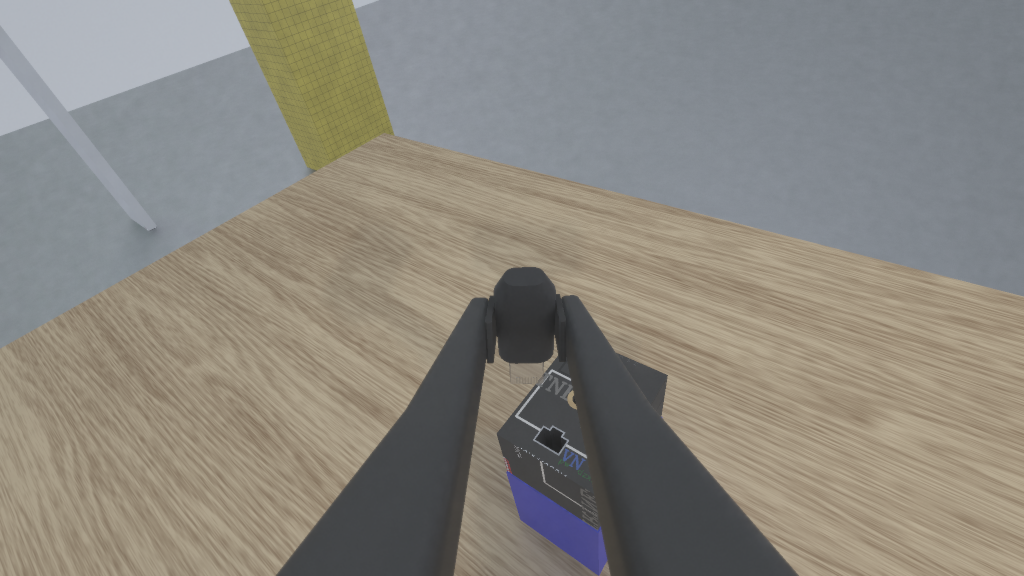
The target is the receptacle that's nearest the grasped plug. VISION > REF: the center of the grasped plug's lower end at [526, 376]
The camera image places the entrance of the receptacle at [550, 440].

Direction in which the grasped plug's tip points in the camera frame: [0.04, 0.73, 0.69]
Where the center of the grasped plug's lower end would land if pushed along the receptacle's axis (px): [538, 443]

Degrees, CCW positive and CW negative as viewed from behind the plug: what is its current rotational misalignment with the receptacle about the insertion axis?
36°

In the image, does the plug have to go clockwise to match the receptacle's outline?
Yes.

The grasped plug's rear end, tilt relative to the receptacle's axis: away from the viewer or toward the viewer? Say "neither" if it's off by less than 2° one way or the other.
neither

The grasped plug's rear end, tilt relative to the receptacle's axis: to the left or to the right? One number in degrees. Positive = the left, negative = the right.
-5

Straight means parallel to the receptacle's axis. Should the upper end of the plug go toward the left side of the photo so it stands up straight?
Yes
